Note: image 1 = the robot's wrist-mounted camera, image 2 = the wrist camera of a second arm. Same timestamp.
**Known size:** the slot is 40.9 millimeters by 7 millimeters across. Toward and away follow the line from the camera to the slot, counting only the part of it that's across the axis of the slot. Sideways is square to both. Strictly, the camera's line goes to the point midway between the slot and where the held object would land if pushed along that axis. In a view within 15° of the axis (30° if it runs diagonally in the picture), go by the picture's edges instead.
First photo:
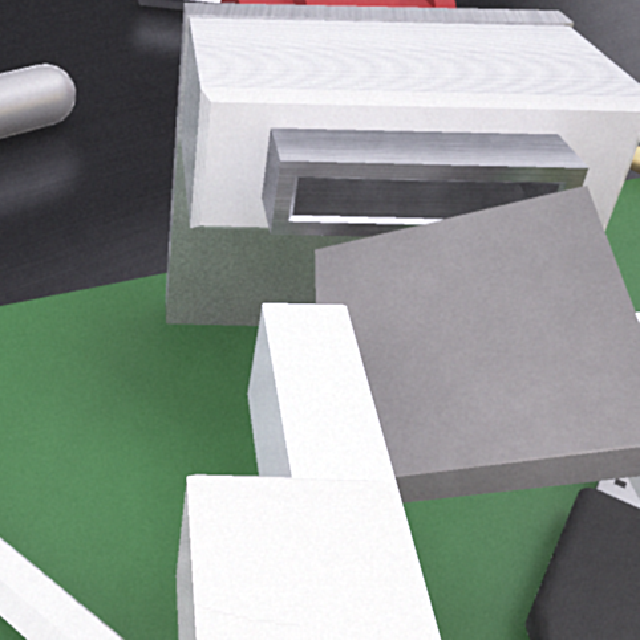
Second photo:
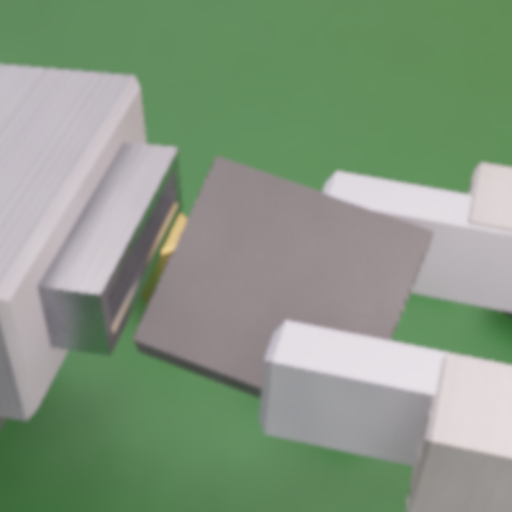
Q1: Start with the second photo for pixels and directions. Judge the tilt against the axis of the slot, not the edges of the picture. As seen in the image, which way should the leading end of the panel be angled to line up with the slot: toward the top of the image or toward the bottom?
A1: bottom
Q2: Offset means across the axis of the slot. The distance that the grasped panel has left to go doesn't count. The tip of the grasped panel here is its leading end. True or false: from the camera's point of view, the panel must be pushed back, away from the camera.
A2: False
